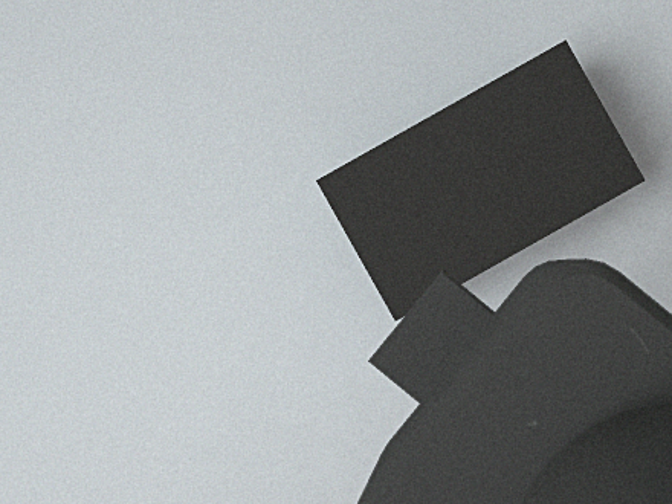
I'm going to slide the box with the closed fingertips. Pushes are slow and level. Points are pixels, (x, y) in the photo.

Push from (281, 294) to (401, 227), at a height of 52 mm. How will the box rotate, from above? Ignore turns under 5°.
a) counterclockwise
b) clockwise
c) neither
c
